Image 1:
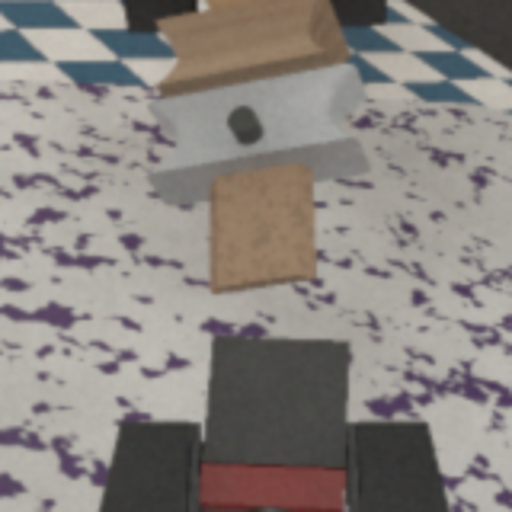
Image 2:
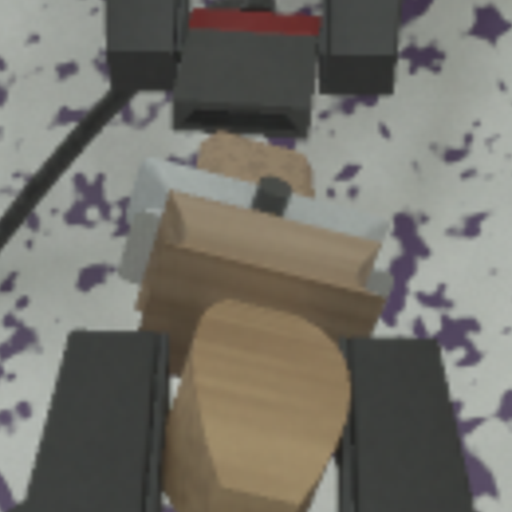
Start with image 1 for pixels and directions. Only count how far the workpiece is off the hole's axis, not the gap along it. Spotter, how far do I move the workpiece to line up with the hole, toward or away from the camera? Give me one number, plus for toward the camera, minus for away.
-1.3 mm
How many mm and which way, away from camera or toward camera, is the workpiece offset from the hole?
1.3 mm toward the camera.
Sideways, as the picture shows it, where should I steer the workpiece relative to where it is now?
Further right
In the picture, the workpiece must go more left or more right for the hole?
More right
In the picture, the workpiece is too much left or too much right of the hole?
Too much left
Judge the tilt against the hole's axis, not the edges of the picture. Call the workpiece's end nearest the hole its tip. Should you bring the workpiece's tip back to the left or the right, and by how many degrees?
The left, 5°
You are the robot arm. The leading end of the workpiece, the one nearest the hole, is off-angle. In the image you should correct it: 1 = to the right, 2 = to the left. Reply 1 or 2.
2
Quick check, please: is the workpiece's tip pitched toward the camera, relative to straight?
No
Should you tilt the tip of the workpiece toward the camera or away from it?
toward
